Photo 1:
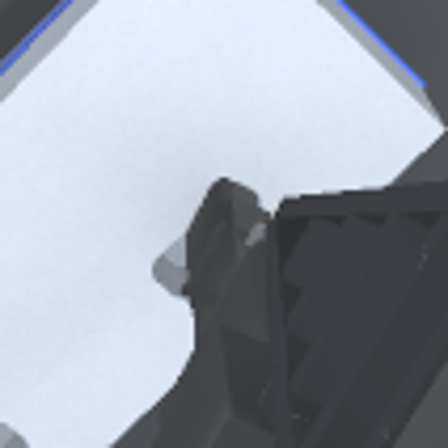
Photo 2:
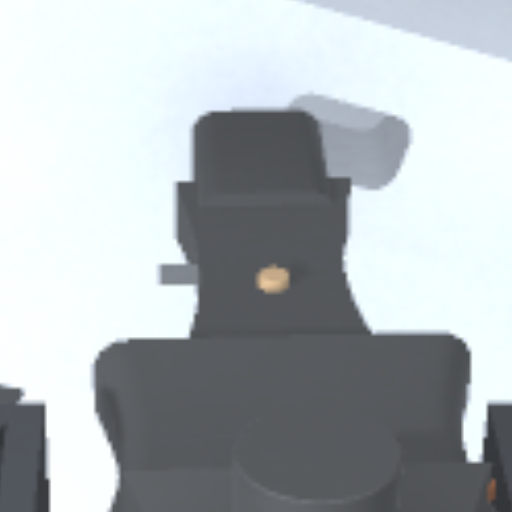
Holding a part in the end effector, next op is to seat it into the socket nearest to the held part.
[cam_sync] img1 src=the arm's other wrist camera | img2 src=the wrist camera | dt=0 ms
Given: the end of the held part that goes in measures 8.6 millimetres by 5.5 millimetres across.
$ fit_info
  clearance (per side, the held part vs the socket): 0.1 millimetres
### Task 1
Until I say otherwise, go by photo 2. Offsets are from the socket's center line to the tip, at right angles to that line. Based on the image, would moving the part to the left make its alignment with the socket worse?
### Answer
Yes

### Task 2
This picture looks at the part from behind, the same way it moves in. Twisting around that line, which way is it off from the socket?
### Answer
Counterclockwise.

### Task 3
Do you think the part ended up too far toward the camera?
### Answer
Yes
